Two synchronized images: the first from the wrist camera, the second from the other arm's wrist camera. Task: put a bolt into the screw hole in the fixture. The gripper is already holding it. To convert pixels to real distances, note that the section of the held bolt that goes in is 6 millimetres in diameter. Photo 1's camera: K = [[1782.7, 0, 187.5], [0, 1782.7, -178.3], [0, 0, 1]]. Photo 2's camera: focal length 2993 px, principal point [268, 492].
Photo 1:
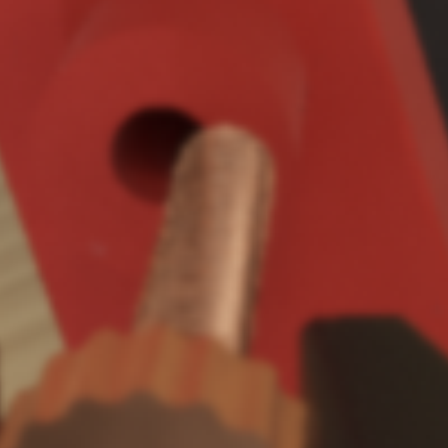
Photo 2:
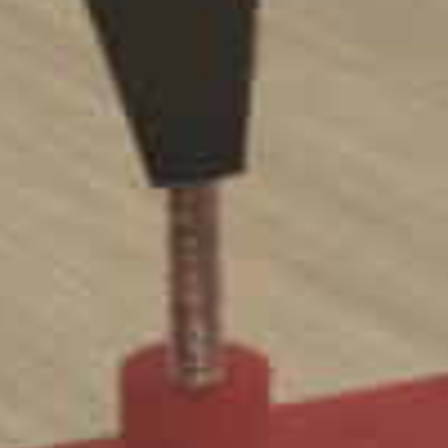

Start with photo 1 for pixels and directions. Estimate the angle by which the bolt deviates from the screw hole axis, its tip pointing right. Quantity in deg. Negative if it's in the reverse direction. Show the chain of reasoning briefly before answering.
Tip at [226, 170]
30 mm back along its center line: [171, 433]
If it were straight, that would be at [166, 425]
The difference has a component of 6.9 px right
At about 22.55 px/mm, that's 6.9 / 22.55 = 0.3 mm
Its tail end leans asin(0.3 / 30) = 1° that way, so its tip points left
Answer: -1
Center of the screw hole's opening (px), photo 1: [162, 155]
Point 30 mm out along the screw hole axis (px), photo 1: [79, 399]
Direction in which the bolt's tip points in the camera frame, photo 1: [0.10, -0.20, 0.97]
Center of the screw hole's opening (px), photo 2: [195, 369]
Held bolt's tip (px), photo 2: [195, 374]
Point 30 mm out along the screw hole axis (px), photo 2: [194, 103]
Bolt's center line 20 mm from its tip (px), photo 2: [192, 197]
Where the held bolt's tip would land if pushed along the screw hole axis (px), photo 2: [195, 385]
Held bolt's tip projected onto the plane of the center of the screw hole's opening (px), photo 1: [228, 162]
